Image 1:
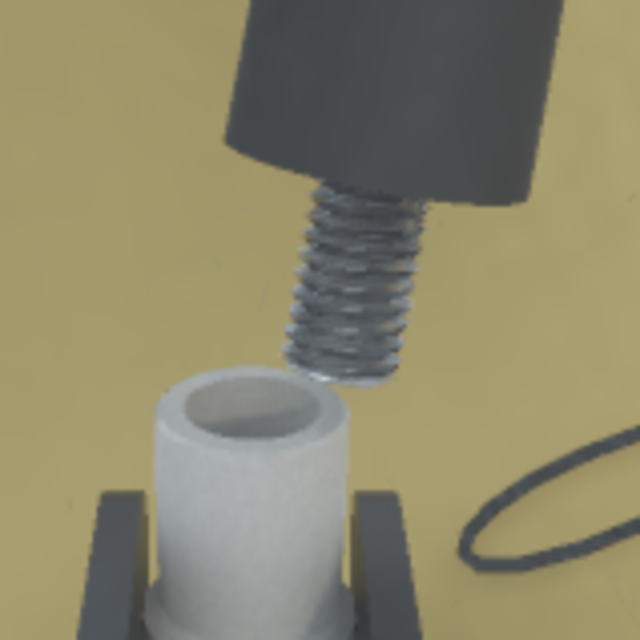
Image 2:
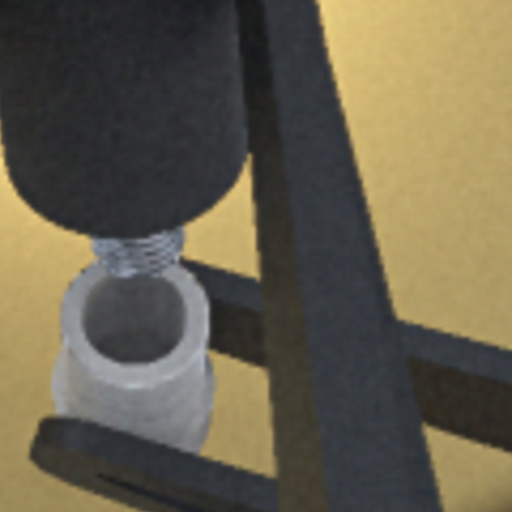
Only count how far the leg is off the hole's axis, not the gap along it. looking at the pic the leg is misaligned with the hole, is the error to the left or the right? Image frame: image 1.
to the right
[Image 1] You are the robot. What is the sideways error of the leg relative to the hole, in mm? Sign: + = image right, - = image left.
+6.9 mm
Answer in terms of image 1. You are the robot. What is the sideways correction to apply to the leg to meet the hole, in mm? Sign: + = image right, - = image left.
-6.9 mm
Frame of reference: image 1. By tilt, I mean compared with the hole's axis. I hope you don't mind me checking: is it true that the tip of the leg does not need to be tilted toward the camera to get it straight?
Yes
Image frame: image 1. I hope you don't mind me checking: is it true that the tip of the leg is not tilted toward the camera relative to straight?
No
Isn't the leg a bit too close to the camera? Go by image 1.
No
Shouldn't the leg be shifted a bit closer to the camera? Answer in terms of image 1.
Yes
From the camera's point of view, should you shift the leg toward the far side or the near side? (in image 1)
The near side
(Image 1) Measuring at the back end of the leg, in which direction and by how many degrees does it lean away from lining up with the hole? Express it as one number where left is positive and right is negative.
-8°
